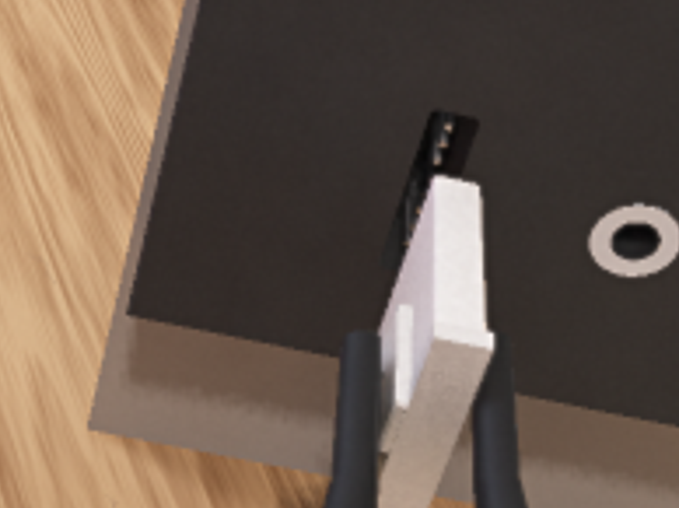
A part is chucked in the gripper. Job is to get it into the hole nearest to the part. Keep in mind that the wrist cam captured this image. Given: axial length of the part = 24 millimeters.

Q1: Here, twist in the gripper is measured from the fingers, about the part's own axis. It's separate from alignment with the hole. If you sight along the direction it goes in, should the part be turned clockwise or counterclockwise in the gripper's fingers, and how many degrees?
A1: Counterclockwise, 16 degrees
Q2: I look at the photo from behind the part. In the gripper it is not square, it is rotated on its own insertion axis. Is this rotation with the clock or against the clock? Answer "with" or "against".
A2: with
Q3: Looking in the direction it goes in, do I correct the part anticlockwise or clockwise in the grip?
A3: anticlockwise
